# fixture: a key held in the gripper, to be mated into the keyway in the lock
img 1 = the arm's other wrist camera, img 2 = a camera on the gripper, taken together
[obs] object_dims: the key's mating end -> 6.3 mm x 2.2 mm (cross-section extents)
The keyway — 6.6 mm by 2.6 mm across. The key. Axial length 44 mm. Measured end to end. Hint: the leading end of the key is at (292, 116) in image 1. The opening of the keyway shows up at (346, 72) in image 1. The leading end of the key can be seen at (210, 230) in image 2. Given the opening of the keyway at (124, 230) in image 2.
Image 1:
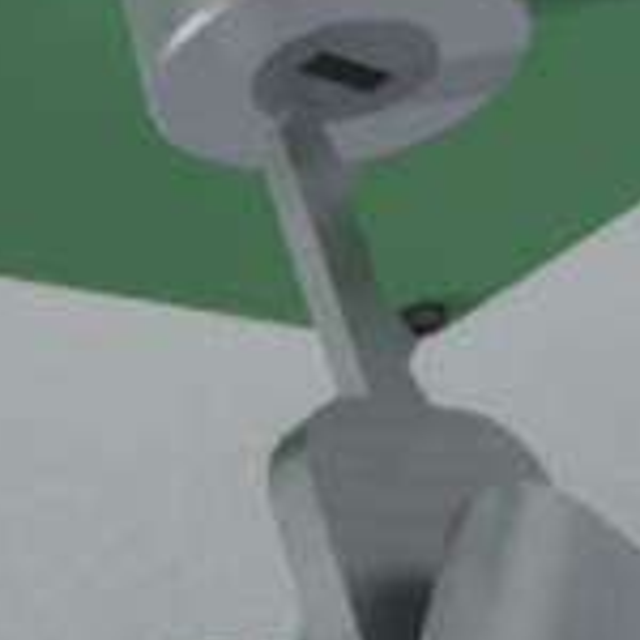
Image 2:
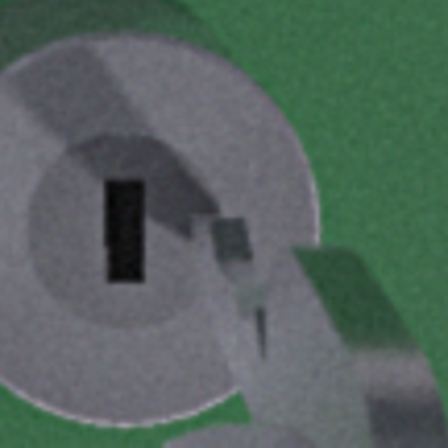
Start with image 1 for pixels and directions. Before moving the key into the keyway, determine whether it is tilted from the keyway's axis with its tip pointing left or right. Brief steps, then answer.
Tip at (292, 116)
30 mm back along its center line: (432, 520)
If it were straight, that would be at (402, 539)
The difference has a component of 34.0 px right
At about 17.5 px/mm, that's 34.0 / 17.5 = 1.9 mm
Its tail end leans asin(1.9 / 30) = 4° that way, so its tip points left
=> Left
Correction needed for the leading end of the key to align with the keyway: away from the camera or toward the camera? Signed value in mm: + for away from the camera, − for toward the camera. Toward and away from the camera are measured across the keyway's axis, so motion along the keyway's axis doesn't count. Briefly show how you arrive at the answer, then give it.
Image 1: tip at (292, 116), keyway at (346, 72)
Image 2: tip at (210, 230), keyway at (124, 230)
Let g be the gap along the axis, d the offset away from image 1's camera, and s the offset to the right in image 1
s ≈ -4.0 mm
In image 1 it looks 2.0 mm out along the axis: 0.86 g + 0.52 d + 0.01 s = 2.0
In image 2 it looks 4.6 mm across the axis (right is positive): 0.93 d - 0.36 s = 4.6
Solving: g = 0.3 mm, d = 3.4 mm
=> -3.4
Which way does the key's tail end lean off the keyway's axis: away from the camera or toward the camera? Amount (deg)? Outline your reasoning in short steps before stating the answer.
Tip at (292, 116)
30 mm back along its center line: (432, 520)
If it were straight, that would be at (402, 539)
The difference has a component of 8.4 px toward the camera
At about 5.3 px/mm, that's 8.4 / 5.3 = 1.6 mm
Its tail end leans asin(1.6 / 30) = 3° that way, so its tip points away from the camera
=> Toward, 3°
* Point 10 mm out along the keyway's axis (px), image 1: (383, 204)
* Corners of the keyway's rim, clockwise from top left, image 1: (294, 70), (322, 49), (396, 74), (369, 93)
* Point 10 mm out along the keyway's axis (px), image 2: (166, 302)
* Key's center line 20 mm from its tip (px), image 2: (285, 387)
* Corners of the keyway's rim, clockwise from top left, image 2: (104, 177), (144, 177), (145, 283), (104, 283)
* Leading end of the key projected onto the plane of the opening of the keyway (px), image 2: (209, 228)
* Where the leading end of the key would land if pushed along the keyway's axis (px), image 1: (292, 113)
